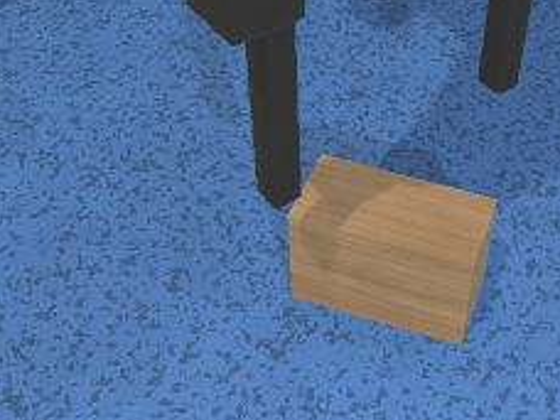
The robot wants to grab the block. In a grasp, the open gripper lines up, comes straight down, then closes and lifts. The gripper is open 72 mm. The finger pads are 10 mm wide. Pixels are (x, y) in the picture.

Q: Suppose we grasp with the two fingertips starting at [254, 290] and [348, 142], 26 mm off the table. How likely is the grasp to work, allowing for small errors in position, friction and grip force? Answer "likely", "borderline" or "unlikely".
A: borderline
